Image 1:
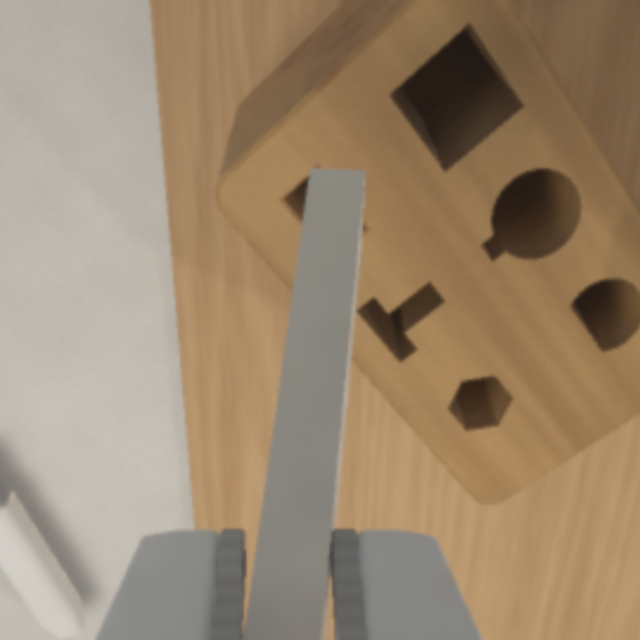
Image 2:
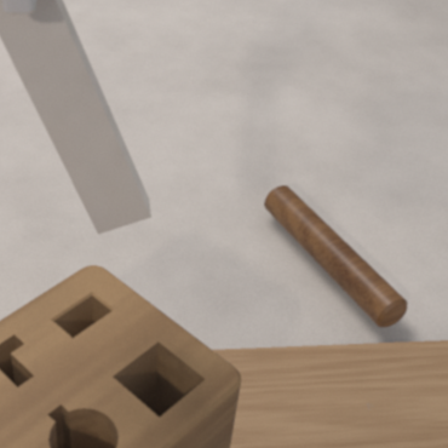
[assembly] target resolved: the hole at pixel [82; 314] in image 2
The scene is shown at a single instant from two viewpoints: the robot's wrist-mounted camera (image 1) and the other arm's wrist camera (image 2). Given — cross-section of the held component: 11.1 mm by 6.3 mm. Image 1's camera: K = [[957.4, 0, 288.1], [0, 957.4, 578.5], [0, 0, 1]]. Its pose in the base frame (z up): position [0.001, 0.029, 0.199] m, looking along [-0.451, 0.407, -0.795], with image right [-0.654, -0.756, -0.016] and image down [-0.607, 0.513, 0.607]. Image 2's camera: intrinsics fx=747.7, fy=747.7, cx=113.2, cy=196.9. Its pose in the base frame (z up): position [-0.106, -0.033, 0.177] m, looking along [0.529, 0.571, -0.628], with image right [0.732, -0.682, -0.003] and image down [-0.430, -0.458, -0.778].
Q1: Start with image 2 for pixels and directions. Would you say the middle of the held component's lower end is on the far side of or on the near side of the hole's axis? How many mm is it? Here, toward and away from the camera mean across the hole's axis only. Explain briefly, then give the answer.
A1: Image 2: tip at [124, 216], hole at [82, 314]
Image 1: tip at [336, 210], hole at [325, 214]
Let g be the gap along the axis, d the offset away from image 2's camera, and s the offset to the right in image 2
s ≈ 9.0 mm
In image 2 it looks 18.8 mm out along the axis: 0.67 g + 0.74 d - 0.03 s = 18.8
In image 1 it looks 1.4 mm across the axis (right is positive): -1.0 d + 0.09 s = 1.4
Solving: g = 29.1 mm, d = -0.6 mm
=> 0.6 mm to the near side
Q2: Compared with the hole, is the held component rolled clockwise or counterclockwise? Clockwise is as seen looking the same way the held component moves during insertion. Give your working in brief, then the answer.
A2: Across its tip, its midline runs from [98, 225] to [150, 208]
Matched to the hole, that would run from [104, 233] to [142, 199]
So it's rolled about 41° clockwise
=> Clockwise
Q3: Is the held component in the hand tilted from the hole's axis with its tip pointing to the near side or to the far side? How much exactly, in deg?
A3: 5° to the near side
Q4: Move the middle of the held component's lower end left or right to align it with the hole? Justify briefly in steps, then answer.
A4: Tip at [124, 216], hole at [82, 314]
Gap along the axis ≈ 29.0 mm
Pushed straight in, it lands at [123, 315]
Its miss has a component of 40.5 px right
Scale that way ≈ 4.48 px/mm
Offset = 40.5 / 4.48 = 9.0 mm
=> Left
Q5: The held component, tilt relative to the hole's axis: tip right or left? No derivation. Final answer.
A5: Right
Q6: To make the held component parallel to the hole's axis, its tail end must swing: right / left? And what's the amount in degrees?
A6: 21° right
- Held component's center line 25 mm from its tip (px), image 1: [319, 362]
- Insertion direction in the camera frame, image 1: [0.02, -0.61, 0.79]
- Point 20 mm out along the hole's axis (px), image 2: [80, 248]
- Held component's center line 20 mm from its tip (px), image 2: [85, 134]
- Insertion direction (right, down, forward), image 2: [0.00, 0.78, 0.63]
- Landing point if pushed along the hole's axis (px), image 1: [331, 150]
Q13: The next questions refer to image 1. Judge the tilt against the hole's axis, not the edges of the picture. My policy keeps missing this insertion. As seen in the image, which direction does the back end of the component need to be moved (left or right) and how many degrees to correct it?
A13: Right, 5 degrees
